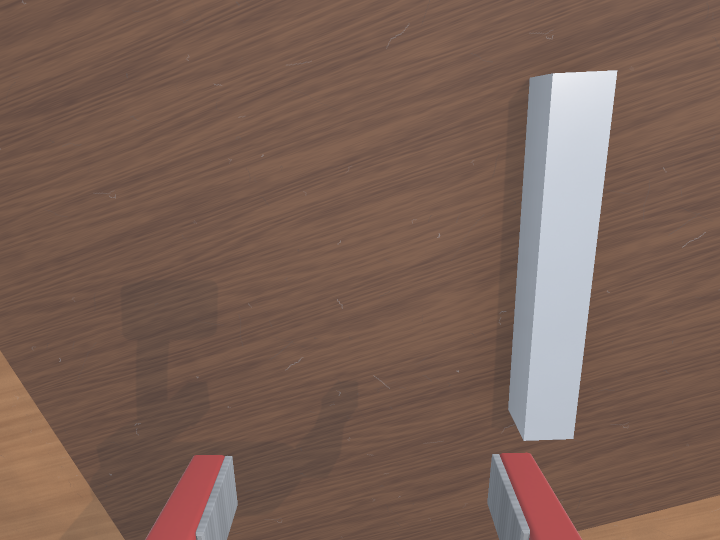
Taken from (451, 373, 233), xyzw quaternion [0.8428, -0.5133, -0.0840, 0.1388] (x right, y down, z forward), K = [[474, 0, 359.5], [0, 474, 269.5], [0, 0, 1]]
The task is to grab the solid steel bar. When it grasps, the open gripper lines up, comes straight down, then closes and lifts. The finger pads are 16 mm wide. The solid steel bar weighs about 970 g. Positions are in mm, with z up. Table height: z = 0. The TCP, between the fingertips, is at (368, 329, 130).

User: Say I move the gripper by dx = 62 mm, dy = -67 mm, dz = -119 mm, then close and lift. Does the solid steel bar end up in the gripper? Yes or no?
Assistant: Yes

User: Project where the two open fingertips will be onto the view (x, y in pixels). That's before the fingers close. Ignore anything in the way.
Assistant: (471, 260) and (610, 259)
